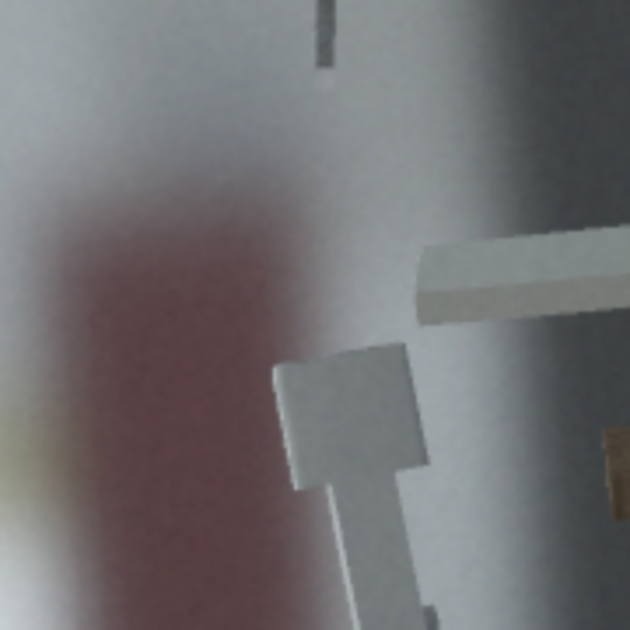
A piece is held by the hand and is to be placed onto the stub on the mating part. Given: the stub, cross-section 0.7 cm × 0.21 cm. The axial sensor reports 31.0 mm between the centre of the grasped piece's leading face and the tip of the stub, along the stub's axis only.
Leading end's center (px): (335, 359)
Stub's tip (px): (324, 78)
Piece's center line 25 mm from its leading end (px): (383, 603)
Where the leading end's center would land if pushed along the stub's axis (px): (336, 69)
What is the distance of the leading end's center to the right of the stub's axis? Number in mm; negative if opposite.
+1.3
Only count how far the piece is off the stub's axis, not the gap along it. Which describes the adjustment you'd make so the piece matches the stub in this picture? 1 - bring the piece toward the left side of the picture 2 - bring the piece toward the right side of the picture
1
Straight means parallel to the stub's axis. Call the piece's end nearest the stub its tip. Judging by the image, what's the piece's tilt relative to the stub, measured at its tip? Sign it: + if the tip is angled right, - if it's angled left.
-11°
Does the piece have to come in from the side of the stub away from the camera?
No
